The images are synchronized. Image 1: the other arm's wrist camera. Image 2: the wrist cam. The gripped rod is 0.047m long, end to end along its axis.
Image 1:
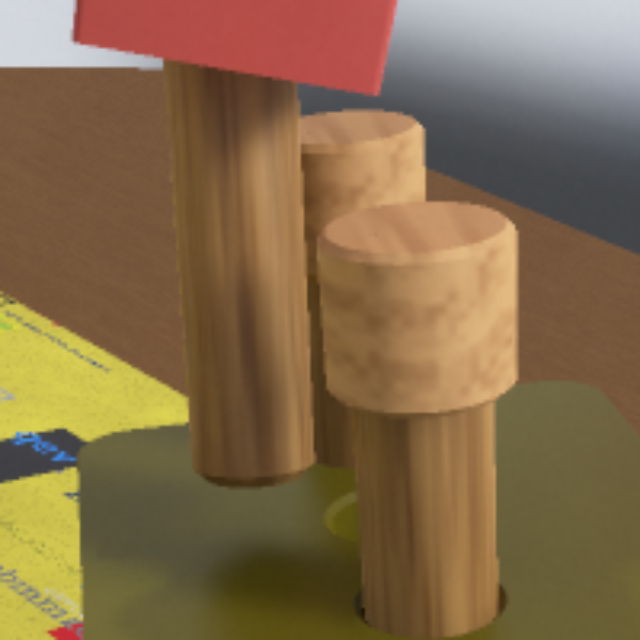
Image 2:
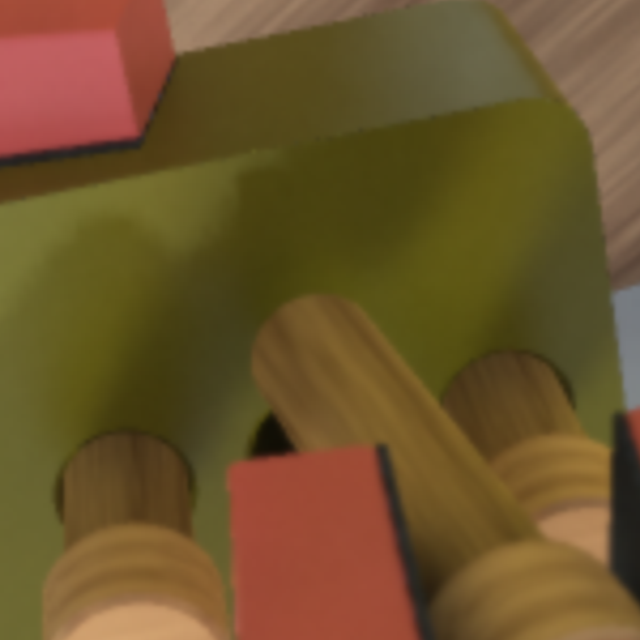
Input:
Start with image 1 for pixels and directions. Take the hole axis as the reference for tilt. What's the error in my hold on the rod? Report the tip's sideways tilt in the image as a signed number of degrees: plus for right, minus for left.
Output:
-2°
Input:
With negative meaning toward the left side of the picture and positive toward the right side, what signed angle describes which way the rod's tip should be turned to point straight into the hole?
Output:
+2°
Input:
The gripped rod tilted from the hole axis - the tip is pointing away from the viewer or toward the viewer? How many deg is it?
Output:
Toward, 10 degrees
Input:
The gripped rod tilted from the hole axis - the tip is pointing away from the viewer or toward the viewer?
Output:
Toward
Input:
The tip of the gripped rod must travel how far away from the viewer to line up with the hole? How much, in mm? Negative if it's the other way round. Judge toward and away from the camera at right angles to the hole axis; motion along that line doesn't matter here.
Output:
0.2
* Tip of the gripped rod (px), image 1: (254, 476)
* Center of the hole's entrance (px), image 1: (392, 513)
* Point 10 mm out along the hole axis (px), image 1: (386, 384)
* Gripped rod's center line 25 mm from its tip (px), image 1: (232, 109)
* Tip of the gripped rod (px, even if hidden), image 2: (310, 349)
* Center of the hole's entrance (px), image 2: (316, 453)
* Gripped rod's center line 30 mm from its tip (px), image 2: (466, 563)
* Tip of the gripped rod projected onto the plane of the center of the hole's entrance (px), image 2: (304, 326)
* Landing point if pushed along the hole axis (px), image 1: (259, 525)
